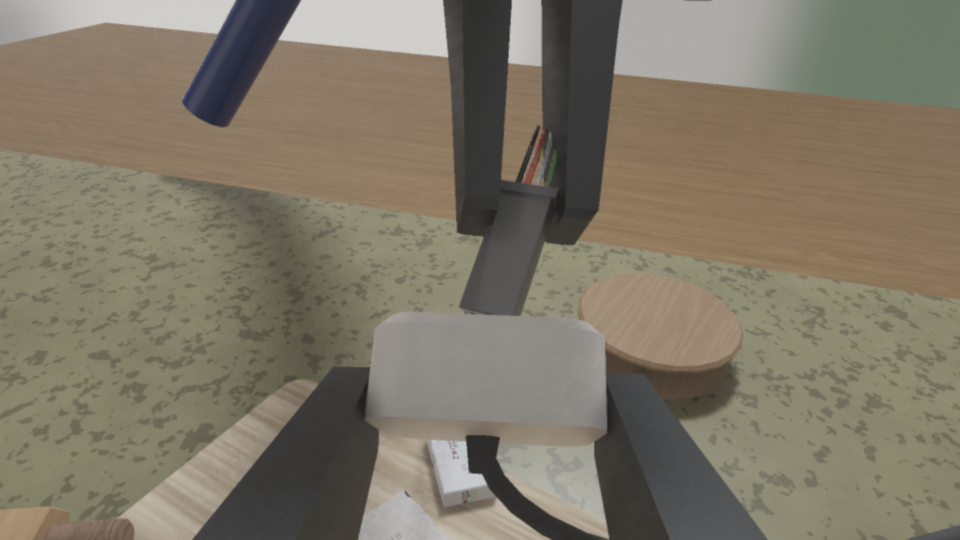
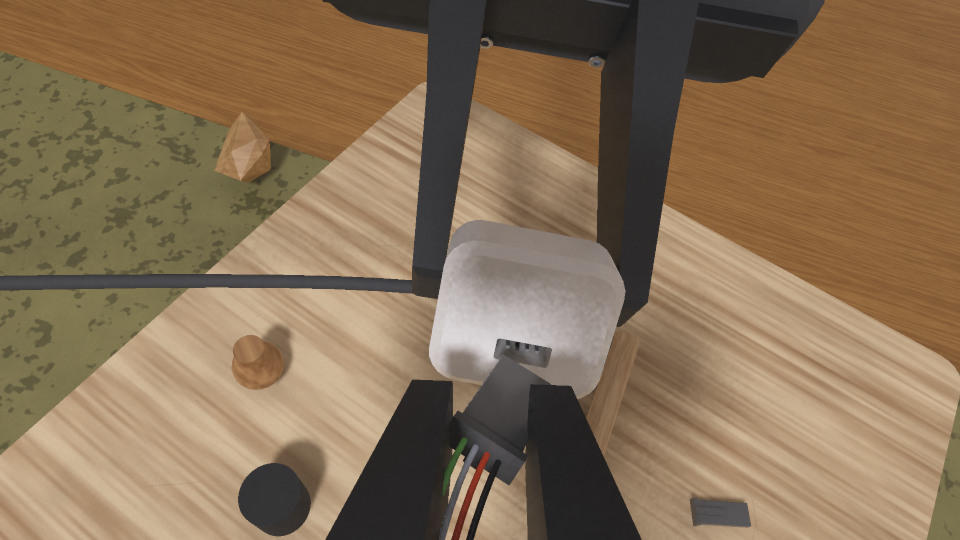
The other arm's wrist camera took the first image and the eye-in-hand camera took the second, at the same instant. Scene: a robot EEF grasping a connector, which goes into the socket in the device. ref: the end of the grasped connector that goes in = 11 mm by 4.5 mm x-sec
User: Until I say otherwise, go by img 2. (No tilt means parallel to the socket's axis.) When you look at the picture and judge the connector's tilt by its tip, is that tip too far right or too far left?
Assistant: The tip is too far right.

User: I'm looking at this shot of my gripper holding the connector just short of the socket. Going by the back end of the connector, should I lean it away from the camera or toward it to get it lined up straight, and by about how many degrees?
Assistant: Away from the camera, 7.9°

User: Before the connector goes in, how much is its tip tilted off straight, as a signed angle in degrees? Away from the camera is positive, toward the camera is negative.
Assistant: +7.9°

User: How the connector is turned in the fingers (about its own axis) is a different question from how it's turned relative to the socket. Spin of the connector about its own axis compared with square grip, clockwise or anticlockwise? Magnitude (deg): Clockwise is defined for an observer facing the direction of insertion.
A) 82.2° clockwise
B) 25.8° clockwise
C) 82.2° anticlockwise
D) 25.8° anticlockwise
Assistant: B

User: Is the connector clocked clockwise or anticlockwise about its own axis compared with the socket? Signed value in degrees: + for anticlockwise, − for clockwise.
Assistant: -15.5

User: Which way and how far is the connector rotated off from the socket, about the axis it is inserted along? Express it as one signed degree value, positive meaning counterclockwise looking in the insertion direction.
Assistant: -15.5°

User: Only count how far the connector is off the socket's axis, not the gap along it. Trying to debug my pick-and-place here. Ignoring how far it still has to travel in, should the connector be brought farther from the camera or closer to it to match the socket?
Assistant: Closer
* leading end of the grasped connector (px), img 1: (487, 317)
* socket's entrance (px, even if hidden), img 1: (487, 345)
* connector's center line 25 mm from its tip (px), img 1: (527, 200)
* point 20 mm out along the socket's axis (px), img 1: (491, 244)
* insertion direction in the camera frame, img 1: [-0.05, 0.93, -0.36]
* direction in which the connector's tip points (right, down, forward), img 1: [-0.32, 0.91, -0.27]
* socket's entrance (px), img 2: (522, 353)
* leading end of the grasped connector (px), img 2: (522, 377)
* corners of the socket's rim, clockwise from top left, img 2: (497, 337), (552, 348), (547, 368), (492, 358)
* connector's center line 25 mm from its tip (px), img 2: (485, 443)
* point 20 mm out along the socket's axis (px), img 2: (526, 411)
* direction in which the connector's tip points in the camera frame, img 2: [0.30, -0.24, 0.92]
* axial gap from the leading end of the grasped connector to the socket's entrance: 5.9 mm
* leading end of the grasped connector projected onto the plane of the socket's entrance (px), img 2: (521, 362)
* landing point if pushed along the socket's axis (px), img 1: (486, 348)

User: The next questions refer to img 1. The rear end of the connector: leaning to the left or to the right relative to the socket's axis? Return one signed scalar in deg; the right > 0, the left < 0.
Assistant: 15.8

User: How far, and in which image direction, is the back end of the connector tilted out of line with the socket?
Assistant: 15.8° to the right
